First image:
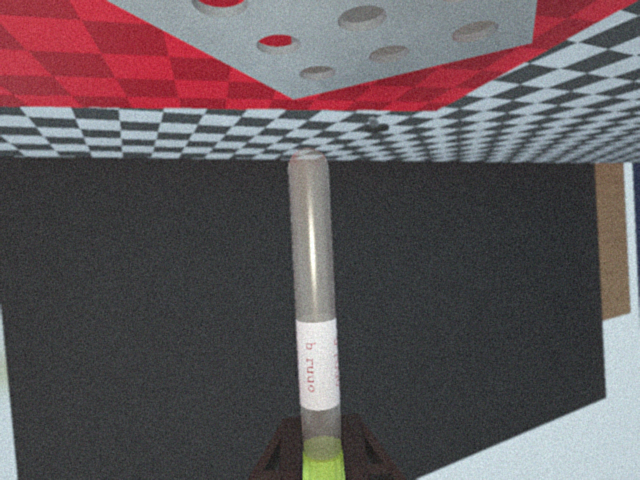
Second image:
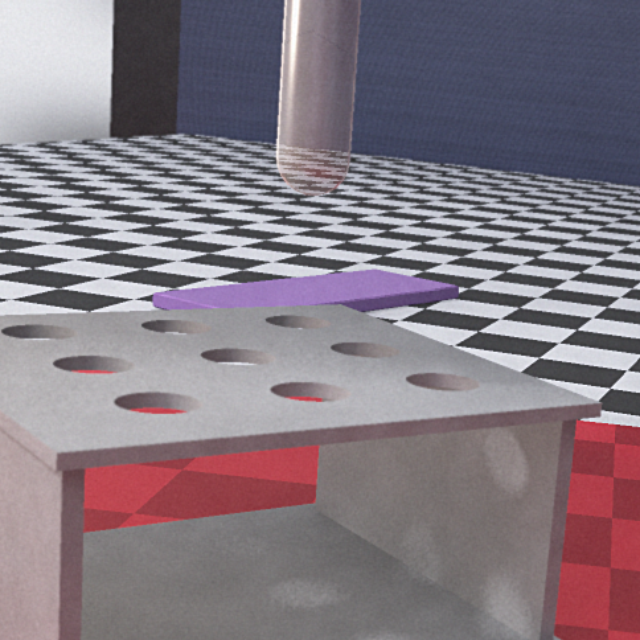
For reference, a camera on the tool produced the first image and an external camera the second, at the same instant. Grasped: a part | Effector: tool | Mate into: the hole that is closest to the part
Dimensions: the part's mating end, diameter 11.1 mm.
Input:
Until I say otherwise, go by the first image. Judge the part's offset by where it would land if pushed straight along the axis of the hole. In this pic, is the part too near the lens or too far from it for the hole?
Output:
Too near

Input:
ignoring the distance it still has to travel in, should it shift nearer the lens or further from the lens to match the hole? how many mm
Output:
further from the lens, 1.6 mm

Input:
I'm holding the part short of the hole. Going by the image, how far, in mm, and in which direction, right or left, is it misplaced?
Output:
5.9 mm, right

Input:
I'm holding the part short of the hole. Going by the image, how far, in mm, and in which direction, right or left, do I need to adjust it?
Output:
5.9 mm, left

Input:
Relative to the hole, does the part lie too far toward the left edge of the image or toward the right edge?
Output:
It lies too far toward the right edge.
